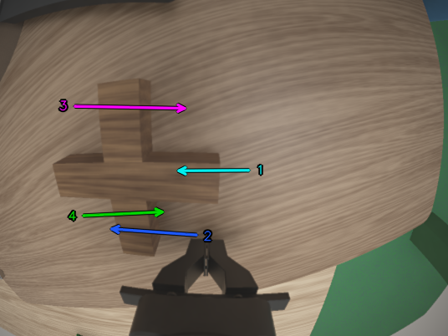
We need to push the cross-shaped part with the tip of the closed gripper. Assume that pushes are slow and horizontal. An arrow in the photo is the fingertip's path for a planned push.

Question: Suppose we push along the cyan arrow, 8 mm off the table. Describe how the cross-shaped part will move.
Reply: It slides along with almost no turn.
